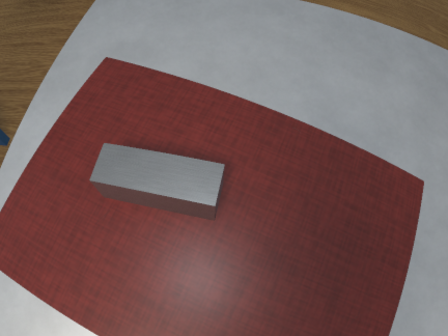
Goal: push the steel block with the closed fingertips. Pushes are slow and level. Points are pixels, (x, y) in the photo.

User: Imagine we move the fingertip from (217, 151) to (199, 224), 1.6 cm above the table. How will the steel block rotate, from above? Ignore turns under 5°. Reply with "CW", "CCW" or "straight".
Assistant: CW
